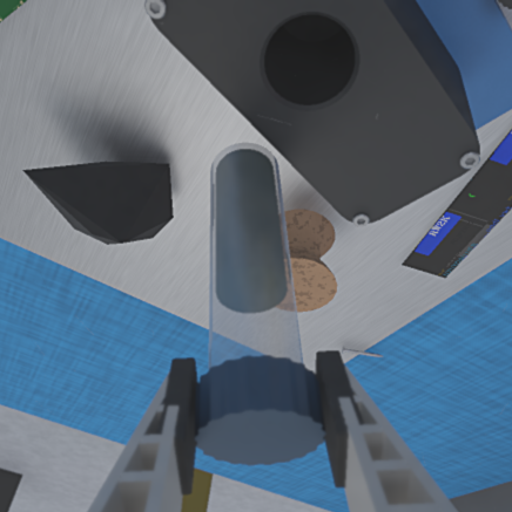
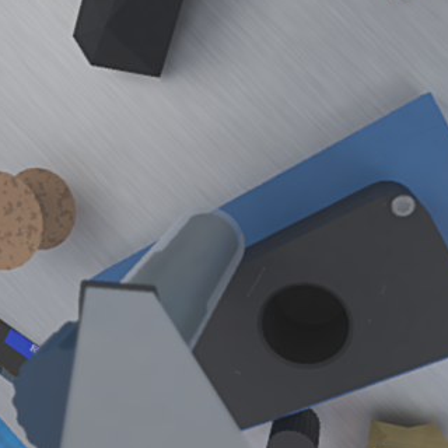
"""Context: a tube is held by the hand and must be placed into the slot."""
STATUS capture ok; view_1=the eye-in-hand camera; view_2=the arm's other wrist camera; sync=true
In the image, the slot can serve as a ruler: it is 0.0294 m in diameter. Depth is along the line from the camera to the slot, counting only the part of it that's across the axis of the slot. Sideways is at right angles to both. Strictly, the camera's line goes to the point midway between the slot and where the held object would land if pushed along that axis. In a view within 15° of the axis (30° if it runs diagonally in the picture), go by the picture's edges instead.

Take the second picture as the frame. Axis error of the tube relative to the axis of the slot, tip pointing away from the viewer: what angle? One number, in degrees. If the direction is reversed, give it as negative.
-9
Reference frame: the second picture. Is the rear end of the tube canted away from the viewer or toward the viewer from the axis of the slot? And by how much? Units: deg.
9 degrees away
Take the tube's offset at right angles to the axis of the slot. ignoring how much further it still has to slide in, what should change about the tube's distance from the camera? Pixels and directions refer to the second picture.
make it farther
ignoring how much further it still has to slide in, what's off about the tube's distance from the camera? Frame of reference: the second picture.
it's too close
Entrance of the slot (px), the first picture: (308,65)
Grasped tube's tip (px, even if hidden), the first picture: (244,171)
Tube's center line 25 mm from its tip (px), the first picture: (247,214)
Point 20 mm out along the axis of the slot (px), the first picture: (305,97)
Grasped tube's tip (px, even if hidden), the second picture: (207,242)
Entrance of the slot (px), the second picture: (303,326)
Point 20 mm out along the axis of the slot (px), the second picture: (300,345)
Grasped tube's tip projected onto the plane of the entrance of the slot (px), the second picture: (209,240)
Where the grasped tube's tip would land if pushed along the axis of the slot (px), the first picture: (245,164)
